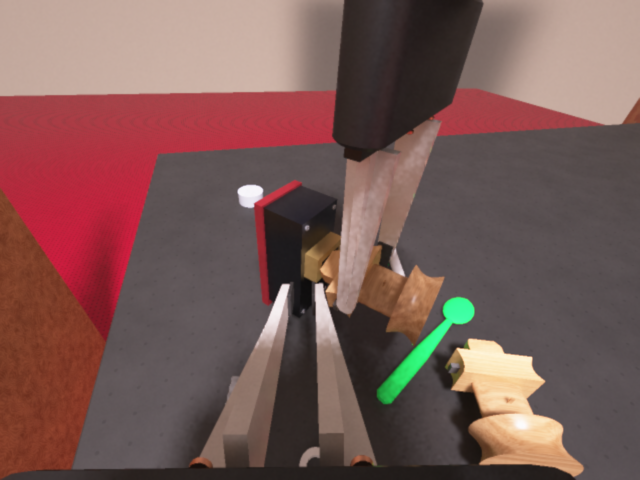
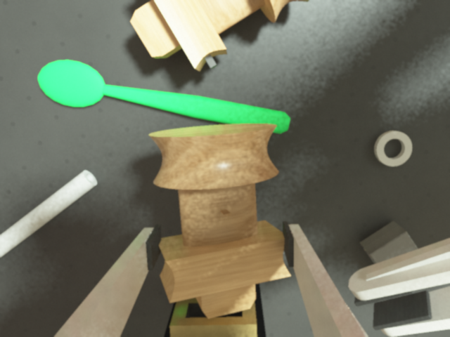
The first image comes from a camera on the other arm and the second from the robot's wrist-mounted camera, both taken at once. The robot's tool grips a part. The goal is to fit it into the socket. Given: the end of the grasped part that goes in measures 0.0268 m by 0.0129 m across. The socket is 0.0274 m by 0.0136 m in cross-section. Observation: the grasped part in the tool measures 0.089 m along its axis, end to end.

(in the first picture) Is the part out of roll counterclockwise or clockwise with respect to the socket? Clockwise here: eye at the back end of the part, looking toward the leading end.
Counterclockwise
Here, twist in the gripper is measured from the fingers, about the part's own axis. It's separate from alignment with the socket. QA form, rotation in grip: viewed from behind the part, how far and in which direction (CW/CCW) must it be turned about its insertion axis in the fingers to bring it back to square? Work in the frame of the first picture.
19° CW
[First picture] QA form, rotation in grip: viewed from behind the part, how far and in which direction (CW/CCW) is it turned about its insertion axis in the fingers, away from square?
19° CCW
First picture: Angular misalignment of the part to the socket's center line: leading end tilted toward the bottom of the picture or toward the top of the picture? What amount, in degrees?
1° down
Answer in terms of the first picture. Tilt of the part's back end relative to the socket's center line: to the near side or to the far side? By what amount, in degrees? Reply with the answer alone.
1° to the far side
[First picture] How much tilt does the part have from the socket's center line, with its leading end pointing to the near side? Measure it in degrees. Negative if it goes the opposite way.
1
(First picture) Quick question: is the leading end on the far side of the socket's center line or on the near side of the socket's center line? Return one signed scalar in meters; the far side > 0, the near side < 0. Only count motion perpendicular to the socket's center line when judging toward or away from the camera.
-0.004
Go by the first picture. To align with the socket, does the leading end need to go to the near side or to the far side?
Far side
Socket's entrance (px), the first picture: (330, 259)
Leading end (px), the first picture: (327, 263)
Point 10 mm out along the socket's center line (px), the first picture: (339, 264)
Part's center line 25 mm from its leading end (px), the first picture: (352, 275)
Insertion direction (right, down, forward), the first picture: [-0.81, -0.38, 0.44]
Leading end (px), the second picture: (226, 308)
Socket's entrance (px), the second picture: (214, 309)
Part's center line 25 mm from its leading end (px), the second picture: (222, 261)
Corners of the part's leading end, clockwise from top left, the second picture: (202, 308), (242, 298), (250, 308), (208, 318)
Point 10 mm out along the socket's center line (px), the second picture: (213, 291)
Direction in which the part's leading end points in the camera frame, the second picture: [0.06, 0.98, 0.19]
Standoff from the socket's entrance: 0.001 m
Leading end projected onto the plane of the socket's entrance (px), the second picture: (226, 309)
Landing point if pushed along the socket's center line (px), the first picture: (326, 263)
